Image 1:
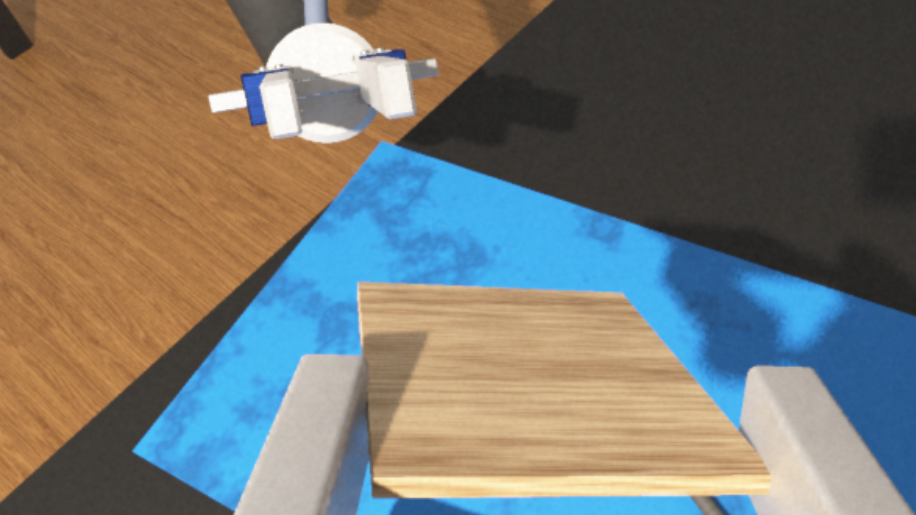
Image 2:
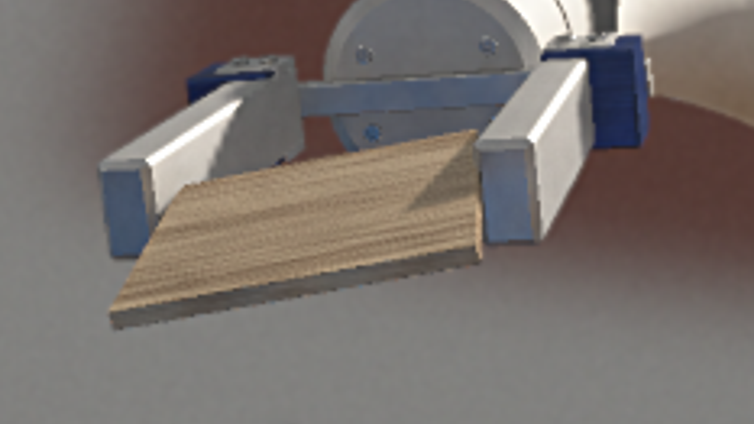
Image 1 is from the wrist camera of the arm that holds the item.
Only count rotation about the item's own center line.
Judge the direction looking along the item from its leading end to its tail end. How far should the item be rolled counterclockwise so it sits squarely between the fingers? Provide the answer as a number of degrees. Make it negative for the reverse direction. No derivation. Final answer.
-5
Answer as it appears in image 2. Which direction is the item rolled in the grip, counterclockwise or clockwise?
counterclockwise
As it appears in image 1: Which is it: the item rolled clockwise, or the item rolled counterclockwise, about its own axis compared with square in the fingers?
clockwise
